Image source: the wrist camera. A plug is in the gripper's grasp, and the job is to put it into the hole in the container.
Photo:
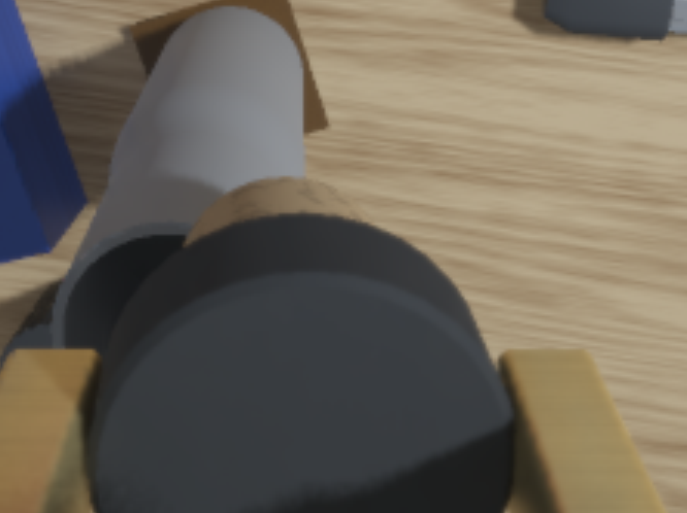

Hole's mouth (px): (170, 334)
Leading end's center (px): (283, 273)
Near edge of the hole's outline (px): (183, 235)
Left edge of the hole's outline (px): (63, 320)
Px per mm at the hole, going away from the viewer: 6.8
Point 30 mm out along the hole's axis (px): (141, 459)
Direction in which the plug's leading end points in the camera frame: [-0.06, -0.28, 0.96]
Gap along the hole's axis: 6.2 mm
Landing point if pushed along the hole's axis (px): (284, 254)
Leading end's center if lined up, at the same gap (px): (165, 356)
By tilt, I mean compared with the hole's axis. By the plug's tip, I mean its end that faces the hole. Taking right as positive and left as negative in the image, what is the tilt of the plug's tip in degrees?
-3.6°
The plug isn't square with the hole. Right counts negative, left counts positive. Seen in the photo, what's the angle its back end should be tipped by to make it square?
3.6°
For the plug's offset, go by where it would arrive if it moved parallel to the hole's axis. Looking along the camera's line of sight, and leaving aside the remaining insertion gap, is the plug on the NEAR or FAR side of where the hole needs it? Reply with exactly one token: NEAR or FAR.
NEAR
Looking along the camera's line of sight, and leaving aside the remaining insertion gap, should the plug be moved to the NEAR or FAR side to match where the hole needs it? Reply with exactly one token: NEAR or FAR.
FAR
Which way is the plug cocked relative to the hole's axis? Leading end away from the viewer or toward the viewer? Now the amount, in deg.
Toward, 1.2 degrees
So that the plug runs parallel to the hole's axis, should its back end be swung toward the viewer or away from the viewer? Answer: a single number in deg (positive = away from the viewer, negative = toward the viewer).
-1.2
